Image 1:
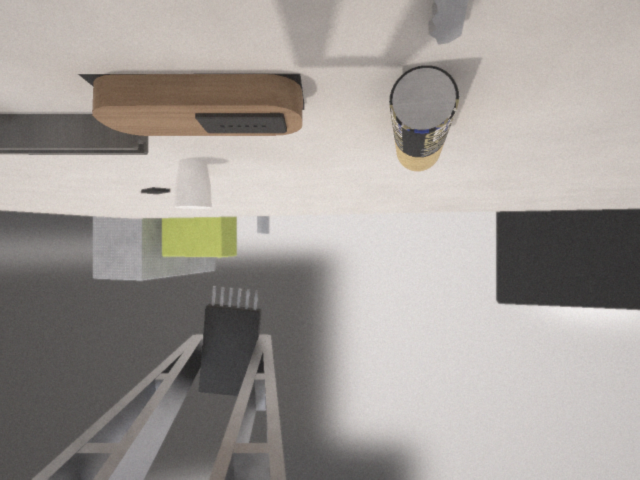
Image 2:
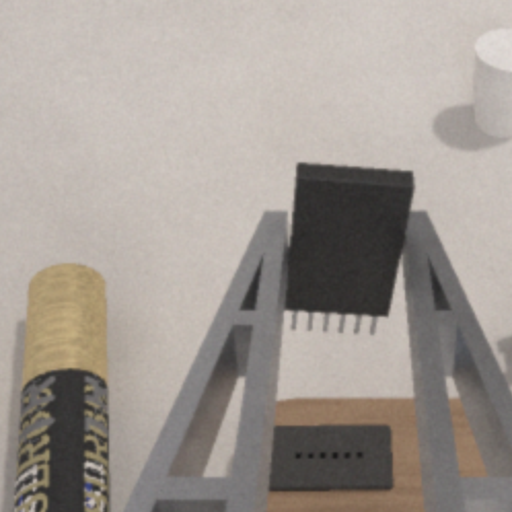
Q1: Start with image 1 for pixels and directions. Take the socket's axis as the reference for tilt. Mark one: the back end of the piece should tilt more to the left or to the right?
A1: right
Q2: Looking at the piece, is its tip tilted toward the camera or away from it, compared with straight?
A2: toward
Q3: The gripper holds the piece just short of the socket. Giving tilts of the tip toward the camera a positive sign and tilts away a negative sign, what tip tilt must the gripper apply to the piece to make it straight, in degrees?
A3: -11°
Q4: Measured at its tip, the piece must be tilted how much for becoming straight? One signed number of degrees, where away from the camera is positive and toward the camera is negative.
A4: +11°
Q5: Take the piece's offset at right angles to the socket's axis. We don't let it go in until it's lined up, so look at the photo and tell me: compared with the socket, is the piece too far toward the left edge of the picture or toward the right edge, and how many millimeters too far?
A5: Toward the left edge, 1.4 mm
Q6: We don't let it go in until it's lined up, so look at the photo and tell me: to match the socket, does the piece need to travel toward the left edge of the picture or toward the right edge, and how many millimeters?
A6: Toward the right edge, 1.4 mm
